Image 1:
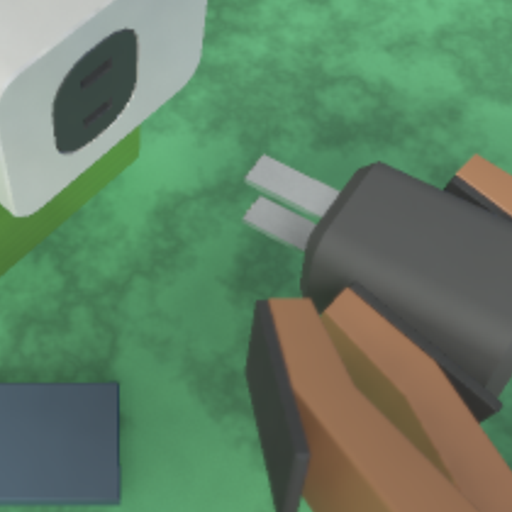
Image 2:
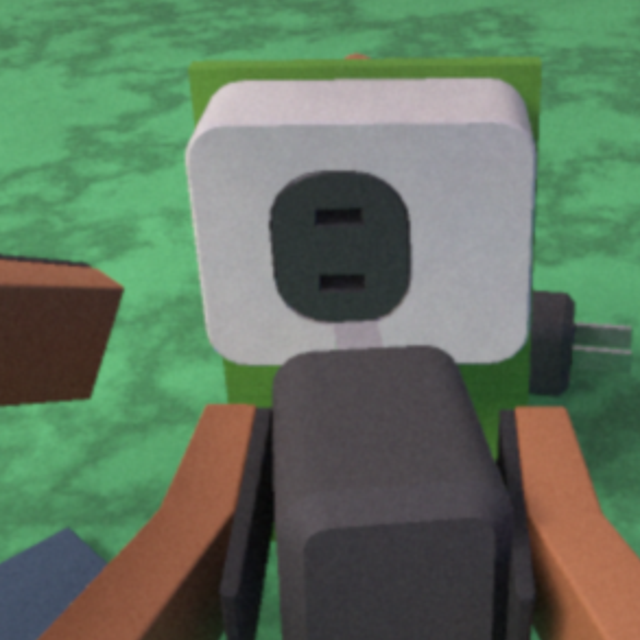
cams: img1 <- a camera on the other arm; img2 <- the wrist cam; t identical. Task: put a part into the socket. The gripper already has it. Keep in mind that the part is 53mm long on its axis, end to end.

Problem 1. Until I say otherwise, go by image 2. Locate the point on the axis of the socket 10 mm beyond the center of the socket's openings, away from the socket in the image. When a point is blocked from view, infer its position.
x=337, y=278
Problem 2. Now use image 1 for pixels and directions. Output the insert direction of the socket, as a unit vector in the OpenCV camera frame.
[-0.69, -0.60, 0.40]
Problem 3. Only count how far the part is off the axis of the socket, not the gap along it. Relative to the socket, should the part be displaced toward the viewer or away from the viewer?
Toward the viewer
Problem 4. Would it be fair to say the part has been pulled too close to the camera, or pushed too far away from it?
pushed
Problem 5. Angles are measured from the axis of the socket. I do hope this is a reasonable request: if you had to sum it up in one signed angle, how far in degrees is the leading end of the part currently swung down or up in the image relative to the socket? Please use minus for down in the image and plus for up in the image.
-10°
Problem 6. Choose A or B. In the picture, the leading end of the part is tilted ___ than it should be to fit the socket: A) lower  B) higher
A
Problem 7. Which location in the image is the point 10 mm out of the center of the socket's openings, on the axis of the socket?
x=133, y=122
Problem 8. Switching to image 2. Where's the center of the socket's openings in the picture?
x=341, y=251
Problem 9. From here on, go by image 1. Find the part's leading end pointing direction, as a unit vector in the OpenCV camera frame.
[-0.78, -0.45, 0.44]
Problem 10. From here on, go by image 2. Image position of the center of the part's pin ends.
x=356, y=366
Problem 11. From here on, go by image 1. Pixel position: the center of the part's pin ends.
x=251, y=188
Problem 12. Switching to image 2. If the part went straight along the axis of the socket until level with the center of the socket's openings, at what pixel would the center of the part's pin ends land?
x=367, y=252
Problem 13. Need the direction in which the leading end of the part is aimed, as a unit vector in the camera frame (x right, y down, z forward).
[-0.14, -0.37, 0.92]
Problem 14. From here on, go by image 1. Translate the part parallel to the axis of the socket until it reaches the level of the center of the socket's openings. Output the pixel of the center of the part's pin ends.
x=113, y=82
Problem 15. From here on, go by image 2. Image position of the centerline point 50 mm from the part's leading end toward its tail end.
x=397, y=583
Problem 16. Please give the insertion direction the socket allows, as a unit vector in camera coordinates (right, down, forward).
[0.00, -0.48, 0.88]
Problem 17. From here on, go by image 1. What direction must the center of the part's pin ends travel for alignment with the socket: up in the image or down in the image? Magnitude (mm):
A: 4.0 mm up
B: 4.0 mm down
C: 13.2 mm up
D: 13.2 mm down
B
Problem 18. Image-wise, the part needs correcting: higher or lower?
Lower
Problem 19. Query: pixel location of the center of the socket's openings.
x=97, y=94
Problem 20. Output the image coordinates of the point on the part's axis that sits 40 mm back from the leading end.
x=458, y=294
